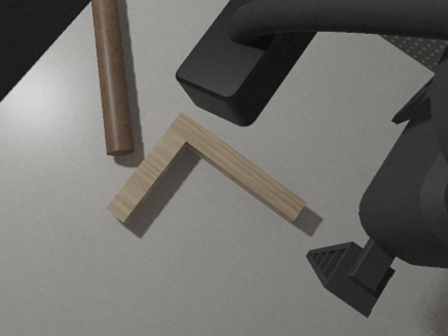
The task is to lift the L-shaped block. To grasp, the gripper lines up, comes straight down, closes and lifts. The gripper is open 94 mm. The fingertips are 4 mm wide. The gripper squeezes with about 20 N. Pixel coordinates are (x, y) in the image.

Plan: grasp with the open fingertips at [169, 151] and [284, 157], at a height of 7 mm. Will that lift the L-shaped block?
No
